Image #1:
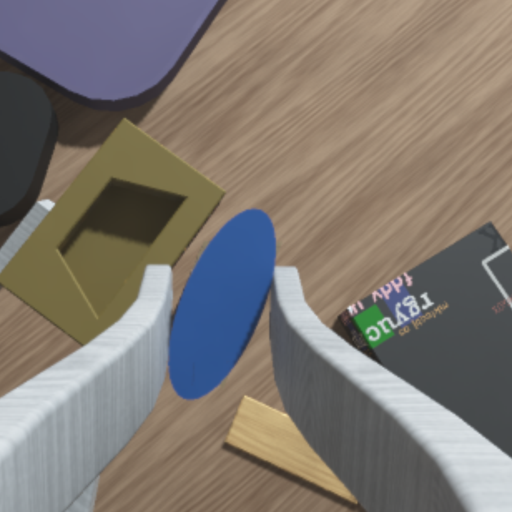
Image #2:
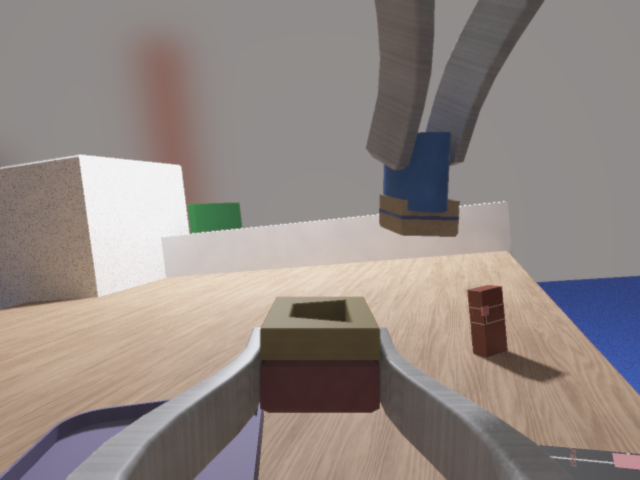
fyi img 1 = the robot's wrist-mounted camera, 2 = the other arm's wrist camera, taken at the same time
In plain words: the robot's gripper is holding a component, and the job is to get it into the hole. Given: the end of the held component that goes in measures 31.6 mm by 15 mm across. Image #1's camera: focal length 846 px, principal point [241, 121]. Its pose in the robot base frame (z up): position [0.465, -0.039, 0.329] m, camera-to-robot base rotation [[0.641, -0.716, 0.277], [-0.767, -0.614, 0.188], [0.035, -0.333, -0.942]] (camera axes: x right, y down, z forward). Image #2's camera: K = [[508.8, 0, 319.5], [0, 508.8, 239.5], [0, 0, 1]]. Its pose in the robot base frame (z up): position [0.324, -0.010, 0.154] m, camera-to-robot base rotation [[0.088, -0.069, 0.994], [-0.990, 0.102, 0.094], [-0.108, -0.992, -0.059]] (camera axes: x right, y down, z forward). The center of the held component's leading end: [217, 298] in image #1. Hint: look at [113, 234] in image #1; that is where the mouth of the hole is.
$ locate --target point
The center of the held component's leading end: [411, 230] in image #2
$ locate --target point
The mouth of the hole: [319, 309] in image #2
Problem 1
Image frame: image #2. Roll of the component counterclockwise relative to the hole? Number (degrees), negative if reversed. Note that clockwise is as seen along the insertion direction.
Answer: 13

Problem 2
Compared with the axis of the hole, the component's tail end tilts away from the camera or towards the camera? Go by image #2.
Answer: towards

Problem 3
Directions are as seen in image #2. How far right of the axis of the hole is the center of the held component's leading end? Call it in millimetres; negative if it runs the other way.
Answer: 29

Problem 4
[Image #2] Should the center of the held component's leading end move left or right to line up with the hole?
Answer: left
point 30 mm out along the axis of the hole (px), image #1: [111, 214]
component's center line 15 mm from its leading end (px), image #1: [220, 300]
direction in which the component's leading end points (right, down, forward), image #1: [-0.06, 0.18, 0.98]
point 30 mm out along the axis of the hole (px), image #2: [319, 215]
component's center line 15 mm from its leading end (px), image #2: [413, 182]
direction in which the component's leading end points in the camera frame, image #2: [0.00, 0.99, 0.17]
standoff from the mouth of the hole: 25 mm
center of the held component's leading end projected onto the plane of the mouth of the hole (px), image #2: [411, 310]
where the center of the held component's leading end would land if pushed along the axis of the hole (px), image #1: [207, 305]
